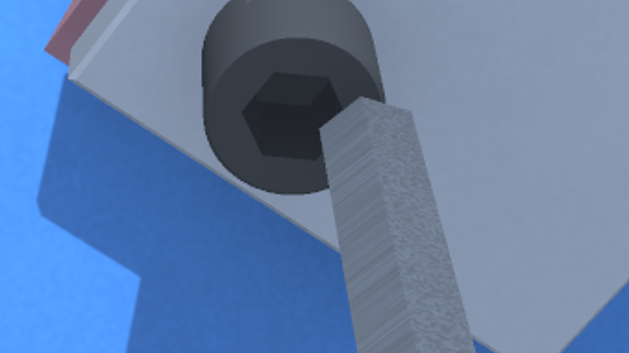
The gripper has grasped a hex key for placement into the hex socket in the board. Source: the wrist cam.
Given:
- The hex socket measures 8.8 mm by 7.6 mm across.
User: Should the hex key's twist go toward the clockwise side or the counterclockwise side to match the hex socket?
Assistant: counterclockwise
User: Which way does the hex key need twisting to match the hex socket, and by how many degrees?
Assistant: Counterclockwise, 12.6°
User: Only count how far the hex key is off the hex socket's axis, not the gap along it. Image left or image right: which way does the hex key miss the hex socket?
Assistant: Image right
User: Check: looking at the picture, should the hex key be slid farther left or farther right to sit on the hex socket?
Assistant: Farther left
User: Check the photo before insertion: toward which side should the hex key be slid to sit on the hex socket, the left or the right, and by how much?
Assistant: The left, 5.6 mm
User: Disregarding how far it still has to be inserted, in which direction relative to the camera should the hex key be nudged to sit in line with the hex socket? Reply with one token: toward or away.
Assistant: toward
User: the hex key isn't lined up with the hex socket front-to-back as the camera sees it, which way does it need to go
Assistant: forward, toward the camera
